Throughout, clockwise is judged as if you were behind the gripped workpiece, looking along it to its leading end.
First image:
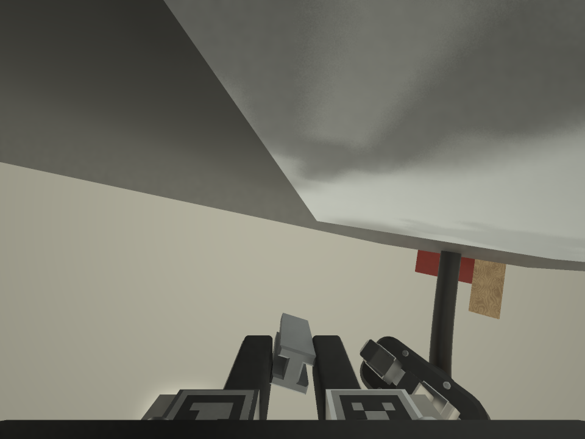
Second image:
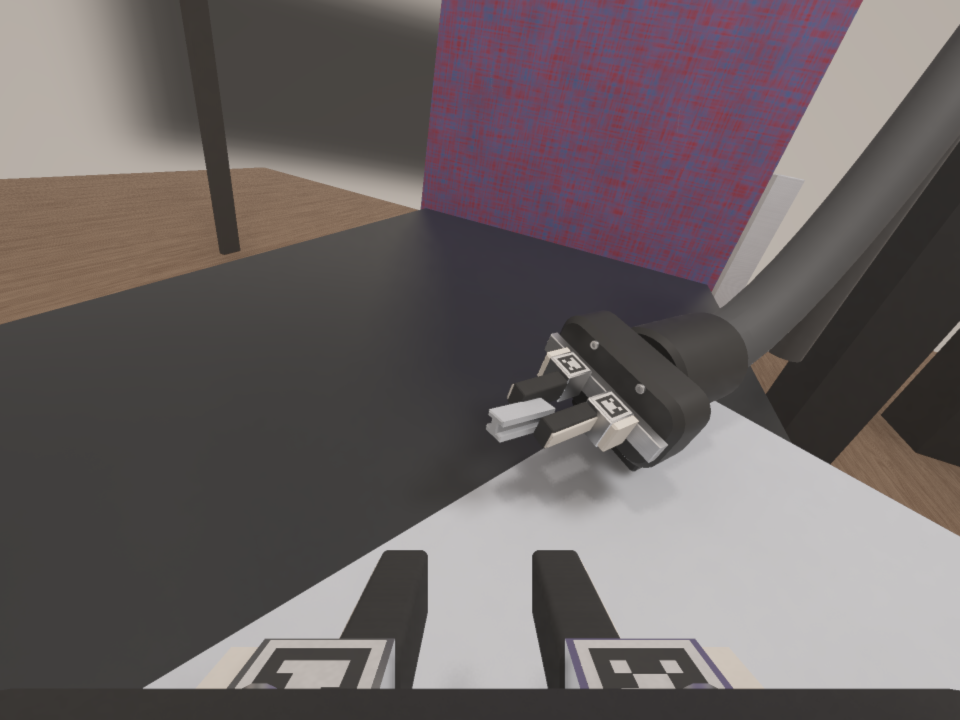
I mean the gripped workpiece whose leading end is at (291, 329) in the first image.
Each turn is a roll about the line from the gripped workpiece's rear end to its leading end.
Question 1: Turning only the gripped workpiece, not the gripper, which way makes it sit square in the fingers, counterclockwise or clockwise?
counterclockwise
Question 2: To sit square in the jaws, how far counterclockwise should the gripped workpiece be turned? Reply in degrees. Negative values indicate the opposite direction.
17
